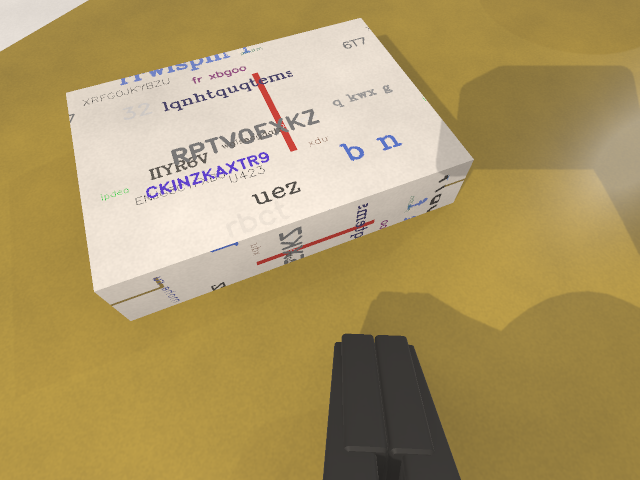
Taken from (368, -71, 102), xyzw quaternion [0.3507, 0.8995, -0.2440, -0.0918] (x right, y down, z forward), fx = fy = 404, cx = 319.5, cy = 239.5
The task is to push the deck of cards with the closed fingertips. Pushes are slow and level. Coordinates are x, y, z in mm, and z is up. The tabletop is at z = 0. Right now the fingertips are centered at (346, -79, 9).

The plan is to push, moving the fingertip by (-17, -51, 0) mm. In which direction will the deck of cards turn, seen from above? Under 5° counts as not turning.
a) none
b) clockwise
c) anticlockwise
a
